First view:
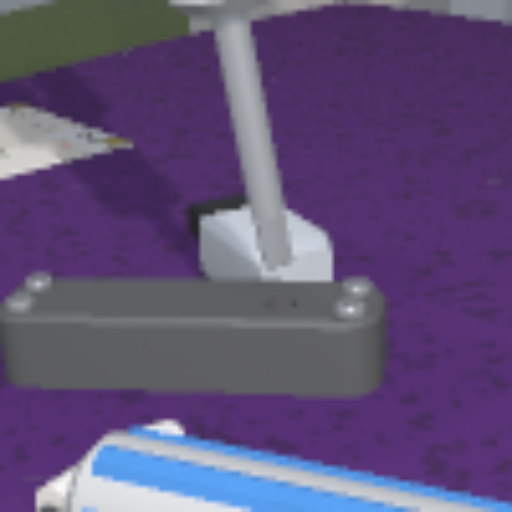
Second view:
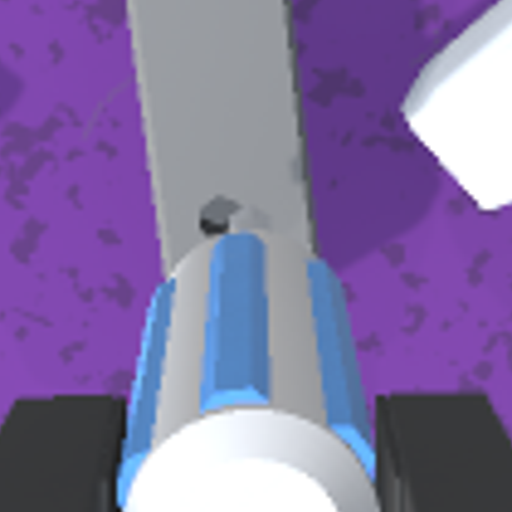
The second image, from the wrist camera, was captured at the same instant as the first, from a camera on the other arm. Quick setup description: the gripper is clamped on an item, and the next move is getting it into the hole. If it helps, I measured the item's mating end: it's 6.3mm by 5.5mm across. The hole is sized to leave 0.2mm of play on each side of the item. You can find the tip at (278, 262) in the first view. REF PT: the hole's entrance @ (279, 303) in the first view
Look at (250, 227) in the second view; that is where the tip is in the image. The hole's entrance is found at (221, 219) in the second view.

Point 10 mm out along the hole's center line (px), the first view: (277, 253)
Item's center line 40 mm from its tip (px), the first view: (238, 58)
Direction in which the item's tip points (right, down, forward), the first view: [0.16, 0.79, 0.59]
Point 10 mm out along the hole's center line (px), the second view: (225, 242)
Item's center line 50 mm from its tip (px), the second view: (250, 313)
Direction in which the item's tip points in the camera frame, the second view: [-0.04, -0.24, 0.97]
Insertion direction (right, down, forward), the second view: [-0.10, -0.36, 0.93]
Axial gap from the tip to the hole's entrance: 6.9 mm
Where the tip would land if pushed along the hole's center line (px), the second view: (247, 211)
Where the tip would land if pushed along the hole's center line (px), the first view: (279, 296)

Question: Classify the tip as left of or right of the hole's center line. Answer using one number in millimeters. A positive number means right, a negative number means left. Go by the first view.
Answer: 0.1

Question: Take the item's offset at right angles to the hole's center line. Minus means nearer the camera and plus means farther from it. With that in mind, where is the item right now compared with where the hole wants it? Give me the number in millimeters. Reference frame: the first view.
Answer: +3.6 mm

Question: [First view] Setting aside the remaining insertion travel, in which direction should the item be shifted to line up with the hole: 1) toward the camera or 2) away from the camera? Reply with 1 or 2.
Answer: 1

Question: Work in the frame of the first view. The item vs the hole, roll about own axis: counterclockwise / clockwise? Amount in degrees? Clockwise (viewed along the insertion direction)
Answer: Clockwise, 6°

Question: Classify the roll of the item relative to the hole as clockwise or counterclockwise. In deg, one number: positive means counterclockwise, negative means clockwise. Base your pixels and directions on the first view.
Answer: -6

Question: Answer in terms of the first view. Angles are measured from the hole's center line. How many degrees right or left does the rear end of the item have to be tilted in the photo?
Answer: 8° right.

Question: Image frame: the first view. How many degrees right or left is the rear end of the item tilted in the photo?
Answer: 8° left.
